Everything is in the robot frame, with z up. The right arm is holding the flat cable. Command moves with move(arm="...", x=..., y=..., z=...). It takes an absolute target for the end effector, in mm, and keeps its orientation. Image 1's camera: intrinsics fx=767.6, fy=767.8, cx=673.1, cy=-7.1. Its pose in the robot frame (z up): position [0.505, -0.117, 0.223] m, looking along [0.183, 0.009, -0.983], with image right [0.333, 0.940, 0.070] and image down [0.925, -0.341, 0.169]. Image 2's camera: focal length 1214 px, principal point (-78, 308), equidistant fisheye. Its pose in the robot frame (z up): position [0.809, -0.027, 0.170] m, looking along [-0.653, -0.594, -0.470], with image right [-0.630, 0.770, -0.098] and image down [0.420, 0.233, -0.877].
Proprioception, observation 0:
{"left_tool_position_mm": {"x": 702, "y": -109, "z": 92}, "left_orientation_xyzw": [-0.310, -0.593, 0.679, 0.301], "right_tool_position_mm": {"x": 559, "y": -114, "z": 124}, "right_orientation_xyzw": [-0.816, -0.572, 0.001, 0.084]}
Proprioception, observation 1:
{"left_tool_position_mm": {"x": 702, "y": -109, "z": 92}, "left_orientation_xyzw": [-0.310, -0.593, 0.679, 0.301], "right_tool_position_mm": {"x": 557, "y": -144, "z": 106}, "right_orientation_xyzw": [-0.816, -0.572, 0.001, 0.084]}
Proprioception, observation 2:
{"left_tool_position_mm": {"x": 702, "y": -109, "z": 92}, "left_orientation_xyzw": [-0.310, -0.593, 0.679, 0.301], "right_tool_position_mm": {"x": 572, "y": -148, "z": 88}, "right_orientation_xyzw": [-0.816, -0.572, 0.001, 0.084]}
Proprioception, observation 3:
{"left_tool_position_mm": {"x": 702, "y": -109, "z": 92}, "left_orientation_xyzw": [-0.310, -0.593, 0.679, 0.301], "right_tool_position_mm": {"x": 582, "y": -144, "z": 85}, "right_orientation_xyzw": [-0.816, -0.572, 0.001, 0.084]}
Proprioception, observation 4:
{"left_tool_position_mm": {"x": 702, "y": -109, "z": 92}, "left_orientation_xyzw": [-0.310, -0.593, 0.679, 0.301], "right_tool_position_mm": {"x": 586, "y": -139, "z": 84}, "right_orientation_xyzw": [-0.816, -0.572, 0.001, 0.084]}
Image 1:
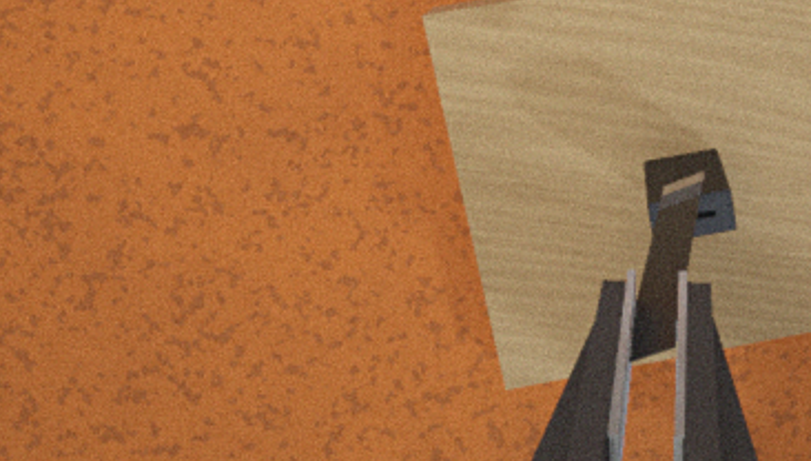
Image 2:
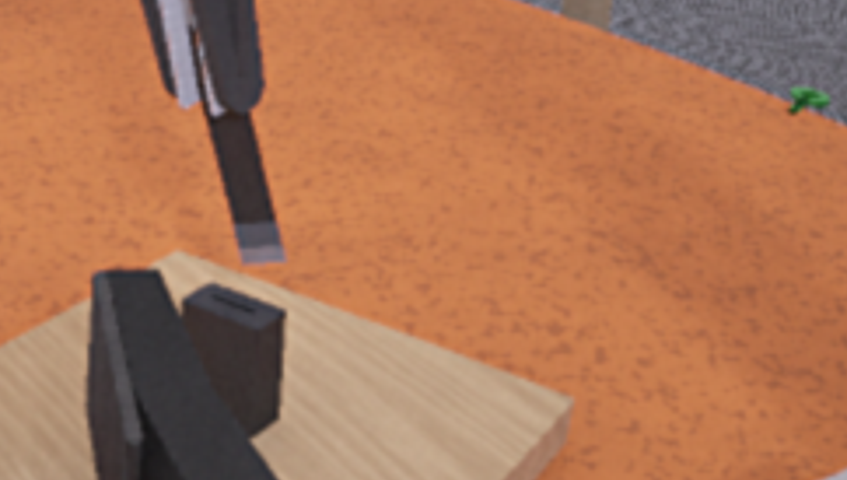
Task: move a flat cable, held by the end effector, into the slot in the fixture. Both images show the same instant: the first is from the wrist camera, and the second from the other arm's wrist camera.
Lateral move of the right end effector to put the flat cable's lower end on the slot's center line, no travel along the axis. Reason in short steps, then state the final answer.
Now at {"x": 586, "y": -139, "z": 84}
Move by {"x": 12, "y": -2, "z": 0}
x: 586 + 12 = 598
y: -139 - 2 = -141
z: 84 + 0 = 84
Answer: move(arm="right", x=598, y=-141, z=84)

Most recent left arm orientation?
[-0.310, -0.593, 0.679, 0.301]
